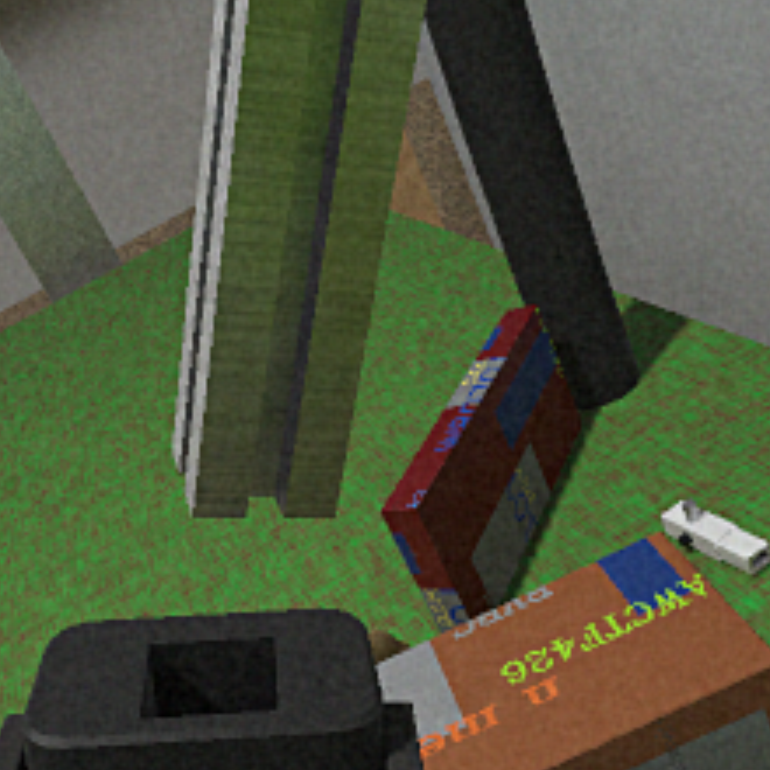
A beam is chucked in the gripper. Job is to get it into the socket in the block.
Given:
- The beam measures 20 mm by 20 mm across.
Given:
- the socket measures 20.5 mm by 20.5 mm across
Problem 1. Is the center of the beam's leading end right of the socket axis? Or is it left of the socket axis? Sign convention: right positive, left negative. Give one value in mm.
7.7
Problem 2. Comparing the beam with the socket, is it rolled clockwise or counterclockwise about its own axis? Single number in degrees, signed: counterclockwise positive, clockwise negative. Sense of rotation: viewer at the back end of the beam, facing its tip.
11
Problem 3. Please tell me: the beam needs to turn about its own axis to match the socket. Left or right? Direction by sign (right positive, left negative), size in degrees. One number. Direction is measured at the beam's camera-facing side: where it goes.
-11
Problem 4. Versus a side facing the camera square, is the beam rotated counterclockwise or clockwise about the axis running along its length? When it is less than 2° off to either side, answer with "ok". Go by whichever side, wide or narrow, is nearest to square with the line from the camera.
counterclockwise
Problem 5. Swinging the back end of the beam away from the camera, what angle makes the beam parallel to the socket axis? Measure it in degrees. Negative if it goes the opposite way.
5
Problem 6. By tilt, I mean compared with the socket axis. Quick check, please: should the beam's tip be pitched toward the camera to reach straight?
Yes
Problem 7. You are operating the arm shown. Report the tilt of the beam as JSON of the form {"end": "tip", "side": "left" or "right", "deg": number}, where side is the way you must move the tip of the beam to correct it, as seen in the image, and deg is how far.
{"end": "tip", "side": "right", "deg": 9}
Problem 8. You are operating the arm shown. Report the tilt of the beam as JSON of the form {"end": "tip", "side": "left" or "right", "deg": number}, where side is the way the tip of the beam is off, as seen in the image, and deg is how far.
{"end": "tip", "side": "left", "deg": 9}
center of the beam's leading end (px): (250,482)
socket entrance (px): (210,675)
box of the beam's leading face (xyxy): [172, 450, 335, 517]
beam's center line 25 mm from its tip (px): (272,318)
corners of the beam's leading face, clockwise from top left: (172,450), (300,452), (335,517), (192,517)
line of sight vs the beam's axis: 63°
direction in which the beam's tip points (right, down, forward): [-0.14, 0.89, 0.43]
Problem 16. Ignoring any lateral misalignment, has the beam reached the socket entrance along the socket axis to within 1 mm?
no
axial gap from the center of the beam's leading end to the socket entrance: 32.0 mm
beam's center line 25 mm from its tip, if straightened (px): (241,312)
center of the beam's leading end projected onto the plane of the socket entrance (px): (260,672)
